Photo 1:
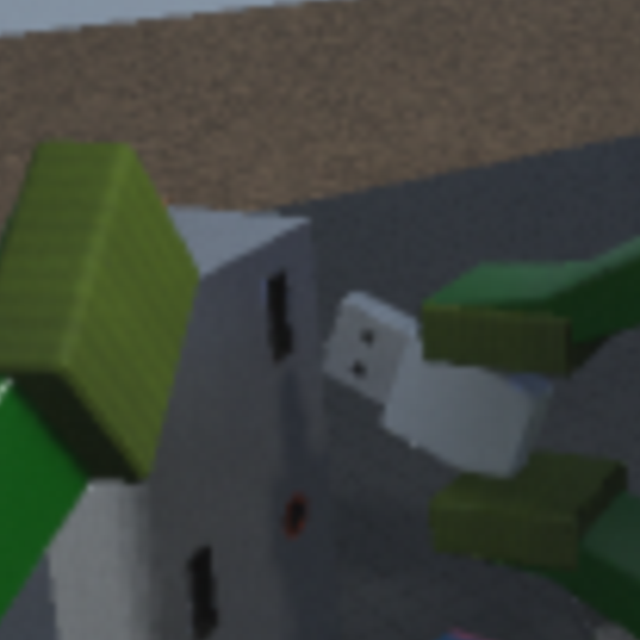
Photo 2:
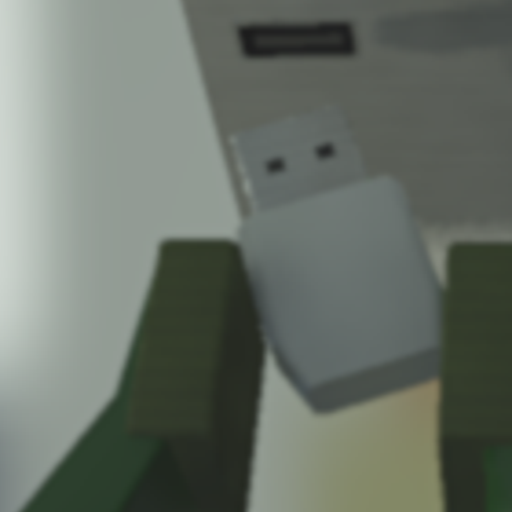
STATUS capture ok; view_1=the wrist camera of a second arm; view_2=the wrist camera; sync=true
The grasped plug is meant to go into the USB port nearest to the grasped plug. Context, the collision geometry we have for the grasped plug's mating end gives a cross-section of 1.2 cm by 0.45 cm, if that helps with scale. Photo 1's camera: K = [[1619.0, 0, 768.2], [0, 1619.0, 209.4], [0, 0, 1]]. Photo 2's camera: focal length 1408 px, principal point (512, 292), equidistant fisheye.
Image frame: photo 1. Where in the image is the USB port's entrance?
(279, 317)
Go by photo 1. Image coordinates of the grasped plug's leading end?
(338, 330)
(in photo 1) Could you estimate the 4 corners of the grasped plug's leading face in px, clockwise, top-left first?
(341, 298), (358, 289), (335, 360), (318, 370)
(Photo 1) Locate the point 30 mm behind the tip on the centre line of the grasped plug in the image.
(520, 427)
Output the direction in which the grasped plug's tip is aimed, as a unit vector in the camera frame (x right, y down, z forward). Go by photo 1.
[-0.88, -0.43, 0.18]
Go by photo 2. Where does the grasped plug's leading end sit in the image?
(288, 130)
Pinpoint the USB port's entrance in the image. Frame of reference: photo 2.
(296, 40)
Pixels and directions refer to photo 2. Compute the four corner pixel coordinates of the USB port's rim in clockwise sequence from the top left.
(235, 24), (352, 21), (357, 55), (243, 58)
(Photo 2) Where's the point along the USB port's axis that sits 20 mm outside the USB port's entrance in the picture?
(275, 183)
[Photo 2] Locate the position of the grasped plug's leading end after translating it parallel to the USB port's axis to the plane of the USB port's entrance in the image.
(299, 56)
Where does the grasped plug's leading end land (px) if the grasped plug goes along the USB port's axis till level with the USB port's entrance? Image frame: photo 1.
(269, 322)
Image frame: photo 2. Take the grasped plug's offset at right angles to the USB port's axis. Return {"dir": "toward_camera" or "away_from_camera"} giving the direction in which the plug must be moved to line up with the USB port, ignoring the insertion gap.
{"dir": "toward_camera"}
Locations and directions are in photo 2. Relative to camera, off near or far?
Far
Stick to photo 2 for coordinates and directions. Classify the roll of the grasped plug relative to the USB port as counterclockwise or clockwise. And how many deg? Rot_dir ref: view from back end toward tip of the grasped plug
clockwise, 1°
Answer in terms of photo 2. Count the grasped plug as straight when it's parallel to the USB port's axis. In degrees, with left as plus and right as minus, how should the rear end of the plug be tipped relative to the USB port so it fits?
+21°
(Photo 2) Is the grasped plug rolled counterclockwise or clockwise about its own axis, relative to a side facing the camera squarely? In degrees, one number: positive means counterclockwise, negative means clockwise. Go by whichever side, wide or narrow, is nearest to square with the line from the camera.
-5
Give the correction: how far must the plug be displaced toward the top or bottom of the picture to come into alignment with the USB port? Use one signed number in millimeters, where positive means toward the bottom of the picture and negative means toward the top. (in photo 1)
-0.9 mm
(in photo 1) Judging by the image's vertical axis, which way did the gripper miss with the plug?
Down
